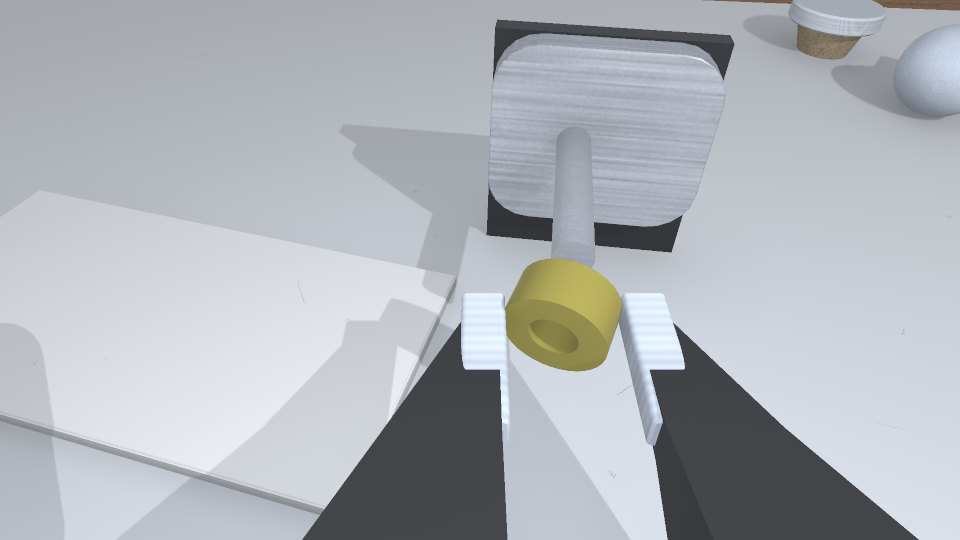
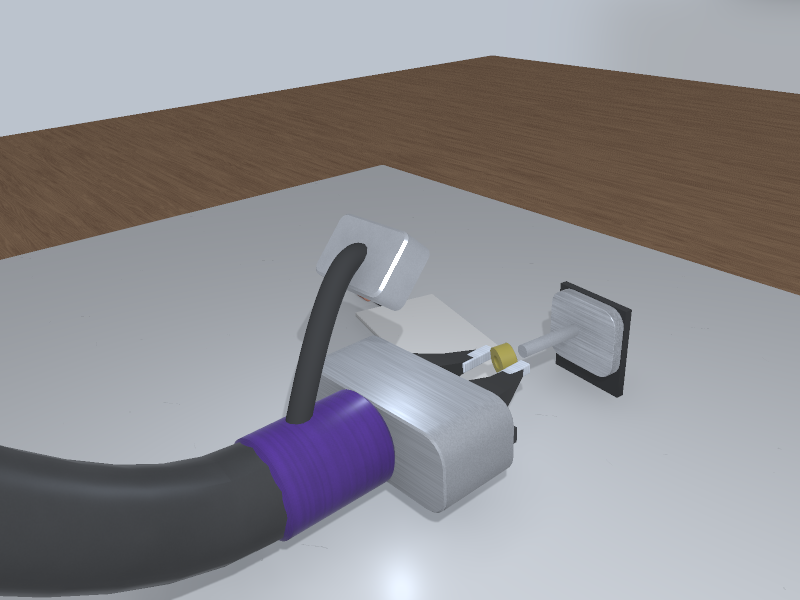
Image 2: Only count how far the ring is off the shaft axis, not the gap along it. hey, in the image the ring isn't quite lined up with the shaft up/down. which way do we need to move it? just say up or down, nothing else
up
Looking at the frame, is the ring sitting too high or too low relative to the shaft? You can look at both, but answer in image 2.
Too low
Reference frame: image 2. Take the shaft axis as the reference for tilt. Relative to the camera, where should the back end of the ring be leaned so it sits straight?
Toward the camera
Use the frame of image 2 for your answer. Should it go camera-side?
Yes.
